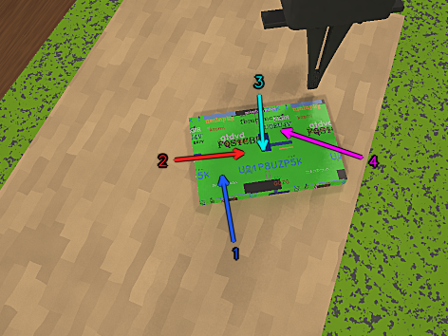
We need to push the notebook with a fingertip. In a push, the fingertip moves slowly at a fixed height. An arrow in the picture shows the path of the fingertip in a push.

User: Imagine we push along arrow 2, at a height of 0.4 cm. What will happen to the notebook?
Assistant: It slides along with almost no turn.
